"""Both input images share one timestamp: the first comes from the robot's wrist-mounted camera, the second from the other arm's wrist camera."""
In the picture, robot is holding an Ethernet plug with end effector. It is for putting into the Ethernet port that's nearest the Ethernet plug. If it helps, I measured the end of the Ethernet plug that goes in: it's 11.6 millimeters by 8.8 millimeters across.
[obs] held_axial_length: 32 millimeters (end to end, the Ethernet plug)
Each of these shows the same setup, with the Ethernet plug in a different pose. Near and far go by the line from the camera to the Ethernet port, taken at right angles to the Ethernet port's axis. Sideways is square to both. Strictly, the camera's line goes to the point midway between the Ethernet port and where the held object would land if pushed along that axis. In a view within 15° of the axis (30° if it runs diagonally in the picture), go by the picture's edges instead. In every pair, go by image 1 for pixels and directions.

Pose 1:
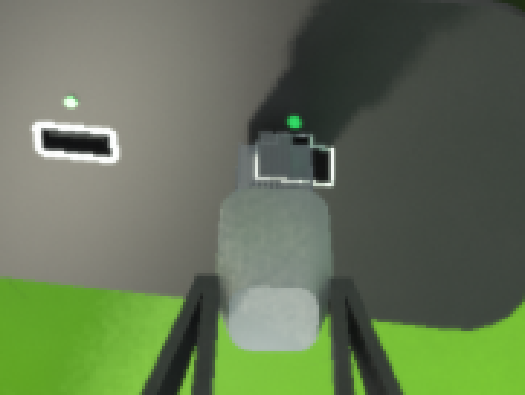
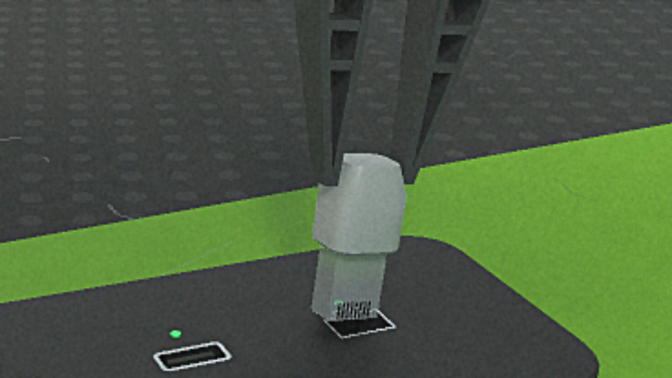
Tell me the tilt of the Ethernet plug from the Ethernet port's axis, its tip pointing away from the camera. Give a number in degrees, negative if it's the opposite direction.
8
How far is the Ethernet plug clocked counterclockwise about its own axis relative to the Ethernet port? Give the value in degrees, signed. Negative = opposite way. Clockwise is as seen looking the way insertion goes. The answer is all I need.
0
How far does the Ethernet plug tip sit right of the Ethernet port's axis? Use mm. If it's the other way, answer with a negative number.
-3.1
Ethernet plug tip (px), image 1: [274, 161]
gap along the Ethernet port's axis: 1.9 mm

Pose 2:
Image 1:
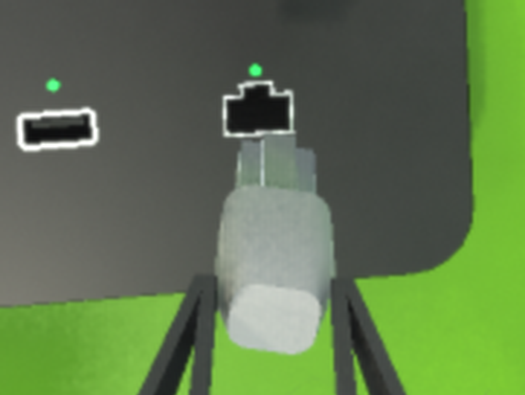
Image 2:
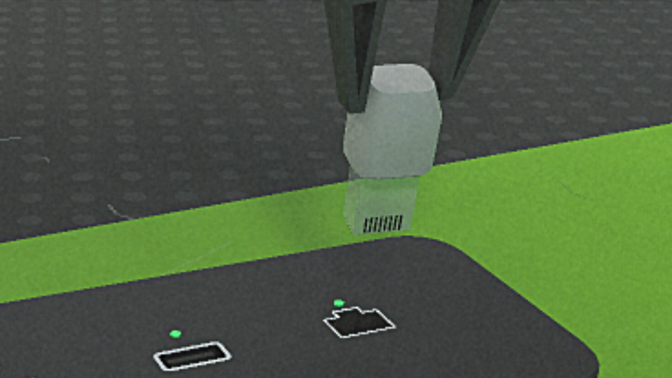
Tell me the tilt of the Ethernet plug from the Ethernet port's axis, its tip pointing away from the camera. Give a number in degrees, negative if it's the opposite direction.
-10
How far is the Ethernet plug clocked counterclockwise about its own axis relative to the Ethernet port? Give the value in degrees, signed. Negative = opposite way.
-12
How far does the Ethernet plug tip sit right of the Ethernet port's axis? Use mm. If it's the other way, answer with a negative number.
1.9
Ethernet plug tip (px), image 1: [274, 161]
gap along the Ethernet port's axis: 22.0 mm

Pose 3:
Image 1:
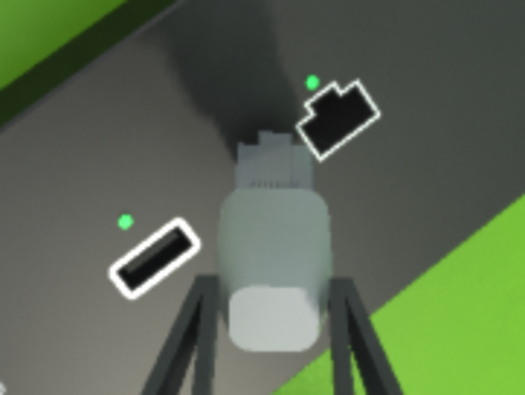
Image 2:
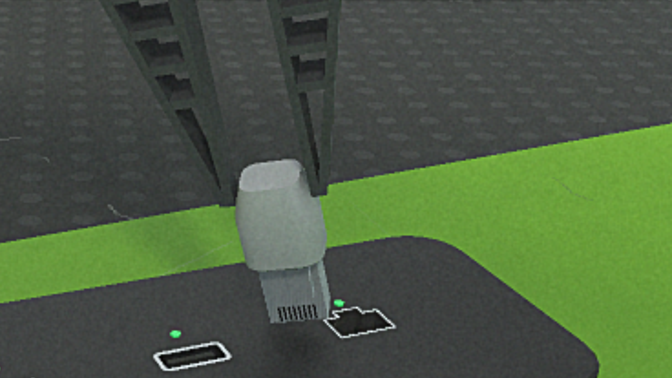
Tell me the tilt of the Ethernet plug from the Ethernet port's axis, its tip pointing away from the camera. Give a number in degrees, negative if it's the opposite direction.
-1
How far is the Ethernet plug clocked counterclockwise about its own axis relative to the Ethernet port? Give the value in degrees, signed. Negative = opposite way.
-33
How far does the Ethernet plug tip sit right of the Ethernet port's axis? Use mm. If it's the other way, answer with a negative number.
-12.3
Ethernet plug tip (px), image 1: [274, 161]
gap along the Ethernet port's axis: 3.7 mm

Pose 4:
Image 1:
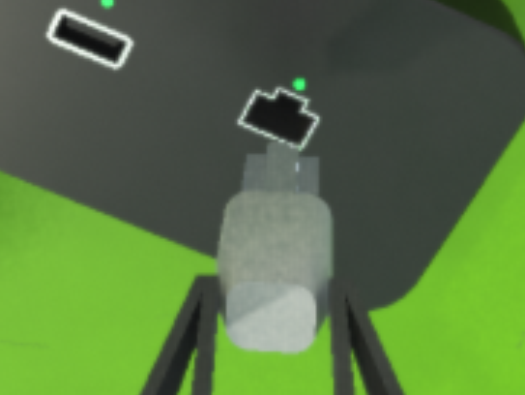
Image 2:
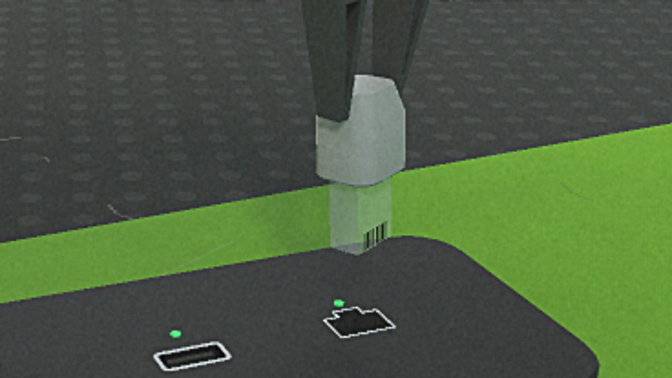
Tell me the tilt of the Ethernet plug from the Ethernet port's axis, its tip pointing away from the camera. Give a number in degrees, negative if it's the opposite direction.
6
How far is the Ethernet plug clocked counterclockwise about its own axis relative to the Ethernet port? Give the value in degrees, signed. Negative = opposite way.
25
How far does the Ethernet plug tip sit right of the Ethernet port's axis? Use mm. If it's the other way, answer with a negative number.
0.9
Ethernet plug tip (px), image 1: [283, 172]
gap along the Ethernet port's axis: 17.4 mm

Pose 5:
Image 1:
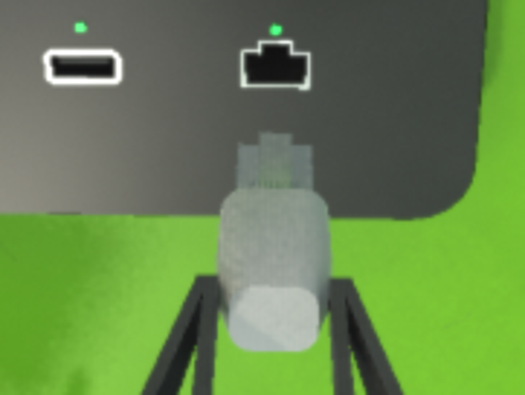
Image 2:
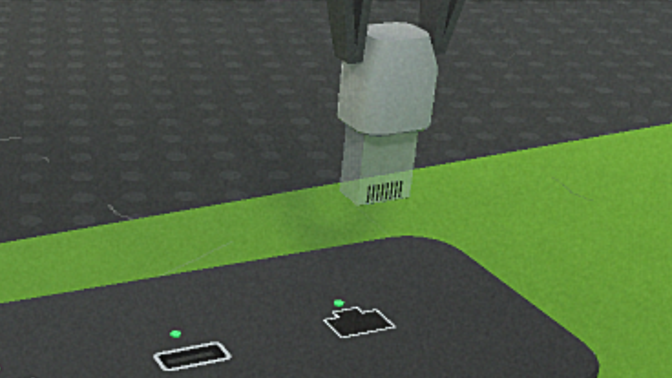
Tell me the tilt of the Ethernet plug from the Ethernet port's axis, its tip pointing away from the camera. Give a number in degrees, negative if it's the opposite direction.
0
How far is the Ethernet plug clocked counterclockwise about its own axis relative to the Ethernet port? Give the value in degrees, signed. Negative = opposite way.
0
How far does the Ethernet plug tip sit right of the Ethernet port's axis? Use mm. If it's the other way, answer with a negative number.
0.0
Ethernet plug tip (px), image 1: [274, 161]
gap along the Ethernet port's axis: 28.6 mm

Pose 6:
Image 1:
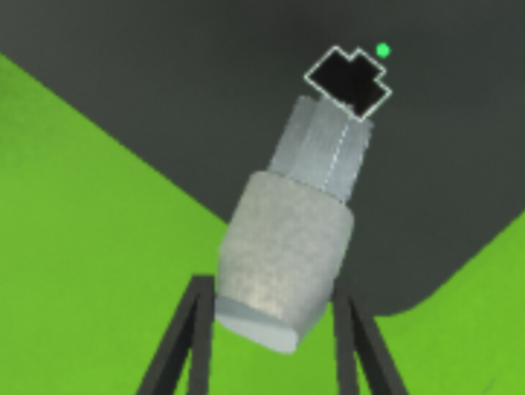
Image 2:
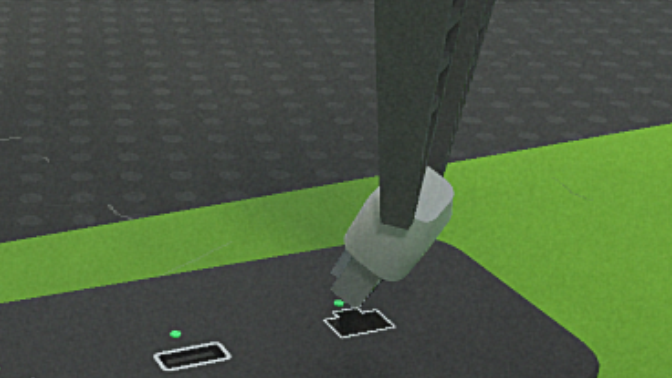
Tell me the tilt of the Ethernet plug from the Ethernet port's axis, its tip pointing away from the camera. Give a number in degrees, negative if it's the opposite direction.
-21
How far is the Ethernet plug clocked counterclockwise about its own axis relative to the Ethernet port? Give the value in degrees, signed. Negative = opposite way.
33
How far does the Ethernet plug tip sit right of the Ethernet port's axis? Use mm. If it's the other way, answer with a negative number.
-3.0
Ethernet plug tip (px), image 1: [334, 119]
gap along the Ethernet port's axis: 10.9 mm
